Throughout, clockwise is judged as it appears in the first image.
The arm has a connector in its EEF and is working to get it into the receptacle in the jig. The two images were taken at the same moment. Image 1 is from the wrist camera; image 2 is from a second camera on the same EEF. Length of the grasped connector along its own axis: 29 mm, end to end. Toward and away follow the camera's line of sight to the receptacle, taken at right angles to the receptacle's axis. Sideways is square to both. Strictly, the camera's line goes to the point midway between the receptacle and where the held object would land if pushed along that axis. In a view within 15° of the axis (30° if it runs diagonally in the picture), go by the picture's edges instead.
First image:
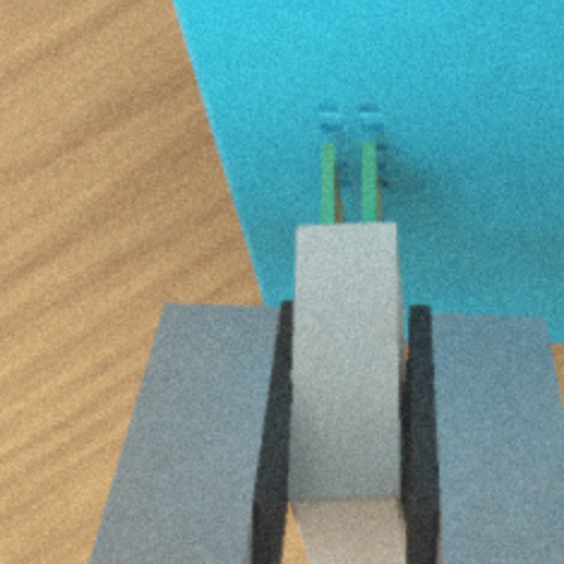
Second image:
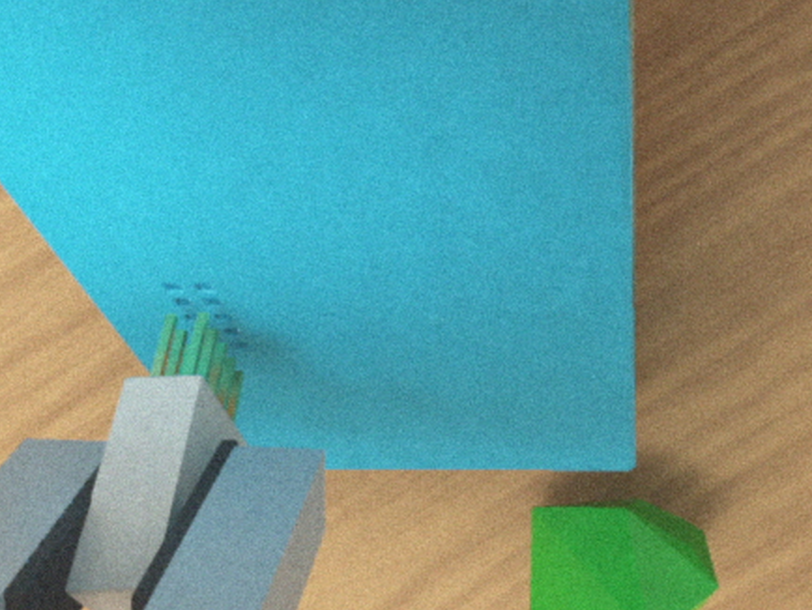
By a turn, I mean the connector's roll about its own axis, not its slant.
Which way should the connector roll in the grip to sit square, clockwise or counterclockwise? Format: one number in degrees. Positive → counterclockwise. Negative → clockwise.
-5
